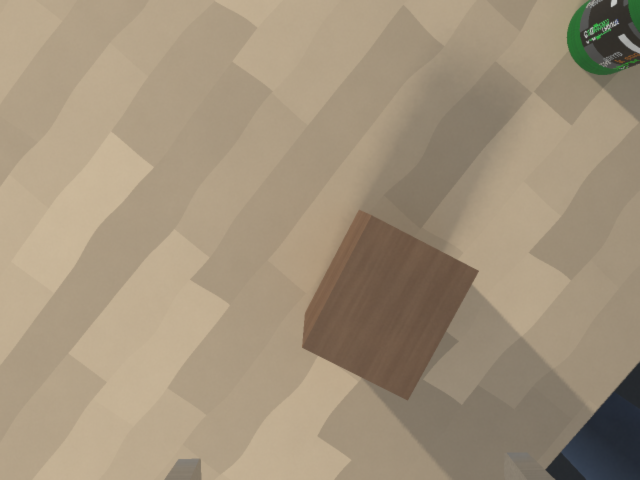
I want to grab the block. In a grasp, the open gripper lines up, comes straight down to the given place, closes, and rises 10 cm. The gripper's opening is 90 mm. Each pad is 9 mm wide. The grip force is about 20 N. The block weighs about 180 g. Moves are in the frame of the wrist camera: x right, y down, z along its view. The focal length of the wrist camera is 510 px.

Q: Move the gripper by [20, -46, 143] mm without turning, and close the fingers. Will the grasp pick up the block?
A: Yes.

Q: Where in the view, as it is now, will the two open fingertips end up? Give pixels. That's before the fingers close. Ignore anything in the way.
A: [292, 278] and [448, 276]

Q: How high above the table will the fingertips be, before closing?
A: 20 mm
